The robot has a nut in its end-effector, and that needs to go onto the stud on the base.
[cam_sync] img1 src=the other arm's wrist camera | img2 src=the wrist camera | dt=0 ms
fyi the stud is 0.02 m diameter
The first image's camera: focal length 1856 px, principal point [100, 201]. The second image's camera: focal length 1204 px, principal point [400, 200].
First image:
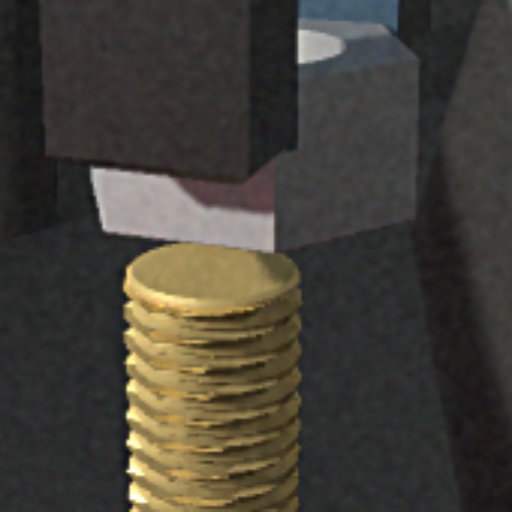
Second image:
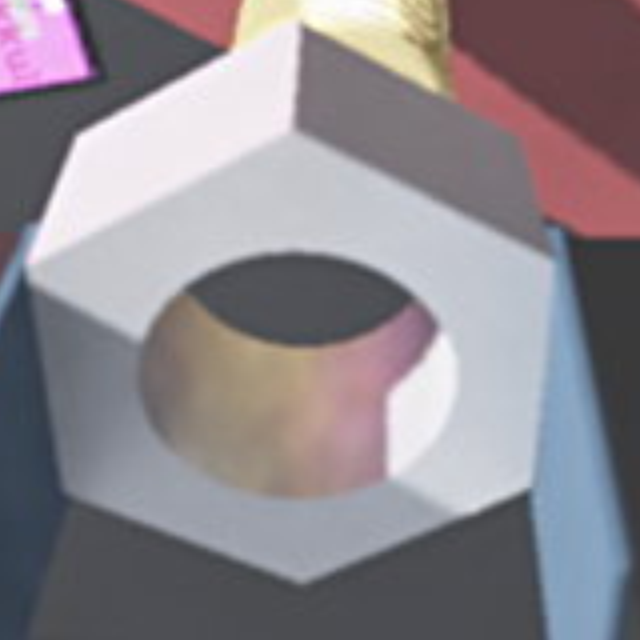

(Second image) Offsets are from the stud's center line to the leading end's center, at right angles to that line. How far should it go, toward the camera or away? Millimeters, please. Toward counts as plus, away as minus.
+5.1 mm
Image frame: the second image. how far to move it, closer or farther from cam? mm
closer, 5.1 mm
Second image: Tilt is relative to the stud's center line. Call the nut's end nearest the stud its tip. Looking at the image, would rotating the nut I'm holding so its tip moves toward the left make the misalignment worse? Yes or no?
Yes
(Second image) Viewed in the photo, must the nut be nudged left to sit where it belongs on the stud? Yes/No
No
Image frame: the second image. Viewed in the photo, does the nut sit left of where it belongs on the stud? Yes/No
Yes
